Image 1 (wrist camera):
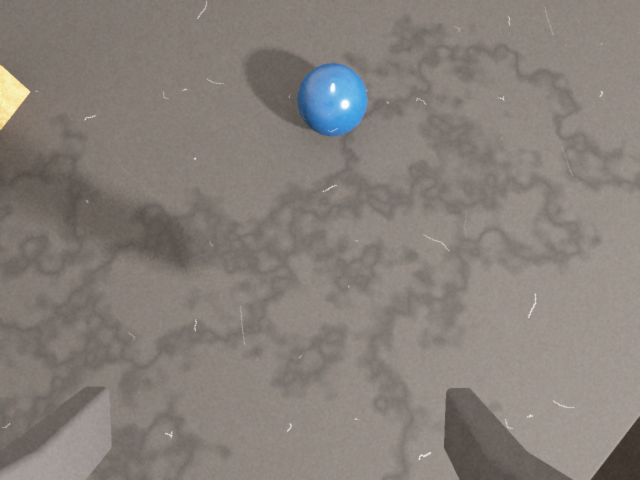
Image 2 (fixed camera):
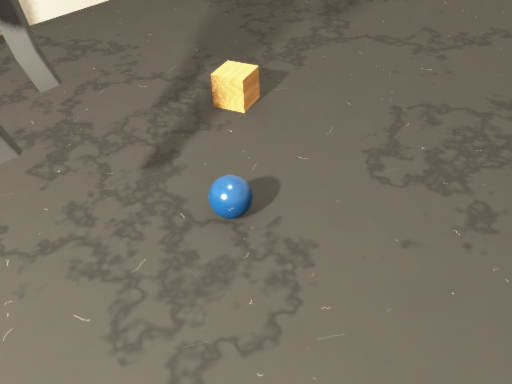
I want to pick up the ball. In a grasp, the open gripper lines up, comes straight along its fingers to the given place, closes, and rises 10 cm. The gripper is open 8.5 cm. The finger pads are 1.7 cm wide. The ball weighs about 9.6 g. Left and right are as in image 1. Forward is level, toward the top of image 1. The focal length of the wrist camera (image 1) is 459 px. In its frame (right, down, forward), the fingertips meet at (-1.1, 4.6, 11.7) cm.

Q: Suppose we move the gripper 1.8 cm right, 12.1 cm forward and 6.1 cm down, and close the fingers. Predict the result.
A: It's held firmly, and lifts cleanly.

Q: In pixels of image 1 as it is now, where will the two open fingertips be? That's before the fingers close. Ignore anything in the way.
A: (238, 109) and (430, 111)

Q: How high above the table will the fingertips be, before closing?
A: 1.7 cm

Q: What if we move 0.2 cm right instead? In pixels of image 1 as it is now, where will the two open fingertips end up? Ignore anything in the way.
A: (117, 418) and (452, 420)

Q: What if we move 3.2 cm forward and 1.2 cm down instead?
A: (138, 296) and (426, 297)

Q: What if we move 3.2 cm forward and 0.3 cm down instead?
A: (126, 295) and (435, 296)

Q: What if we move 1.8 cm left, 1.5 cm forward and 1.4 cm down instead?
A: (75, 356) and (367, 357)

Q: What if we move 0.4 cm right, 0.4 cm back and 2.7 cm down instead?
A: (161, 418) and (435, 419)
